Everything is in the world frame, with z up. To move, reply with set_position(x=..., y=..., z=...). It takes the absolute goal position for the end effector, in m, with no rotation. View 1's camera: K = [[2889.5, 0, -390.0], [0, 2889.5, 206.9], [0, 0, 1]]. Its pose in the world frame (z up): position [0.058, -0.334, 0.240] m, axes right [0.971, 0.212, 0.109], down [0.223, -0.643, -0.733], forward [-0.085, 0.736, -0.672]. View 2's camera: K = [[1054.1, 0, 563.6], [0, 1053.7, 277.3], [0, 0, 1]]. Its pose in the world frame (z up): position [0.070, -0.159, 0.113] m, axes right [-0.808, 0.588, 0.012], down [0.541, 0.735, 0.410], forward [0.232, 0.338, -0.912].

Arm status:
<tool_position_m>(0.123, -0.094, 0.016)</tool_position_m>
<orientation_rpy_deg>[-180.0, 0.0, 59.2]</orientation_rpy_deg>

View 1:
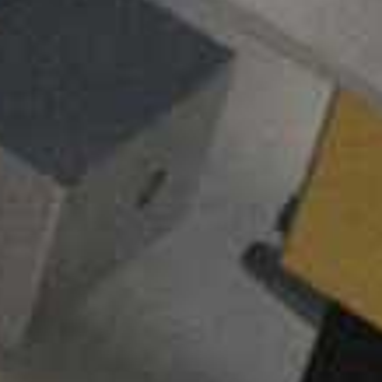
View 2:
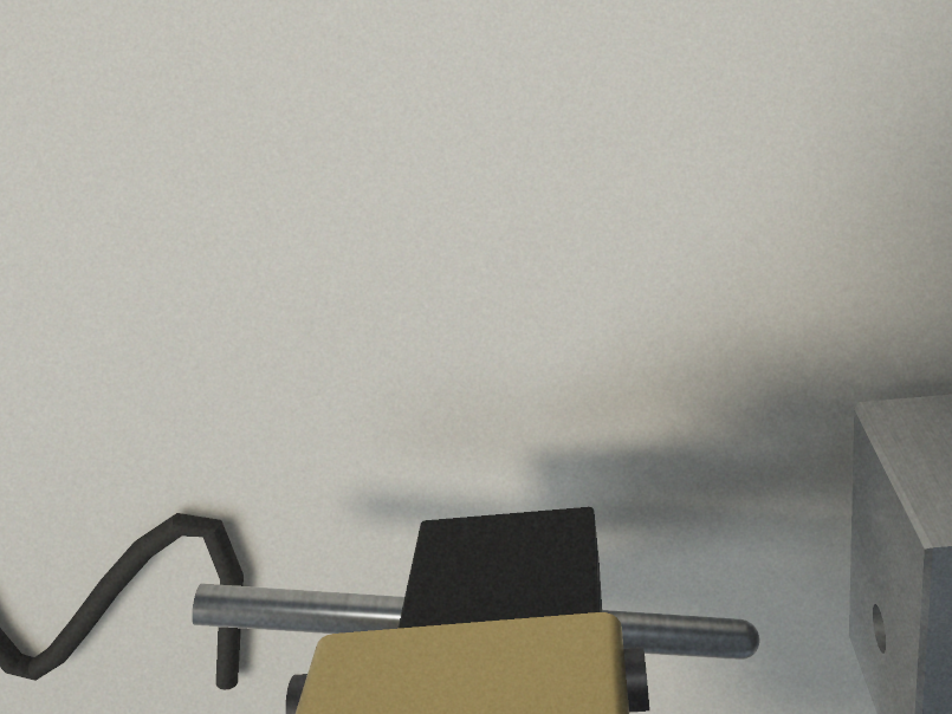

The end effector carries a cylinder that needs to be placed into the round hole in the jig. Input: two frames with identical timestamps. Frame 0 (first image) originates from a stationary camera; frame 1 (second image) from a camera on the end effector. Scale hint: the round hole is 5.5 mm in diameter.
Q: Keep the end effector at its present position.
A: set_position(x=0.123, y=-0.094, z=0.016)
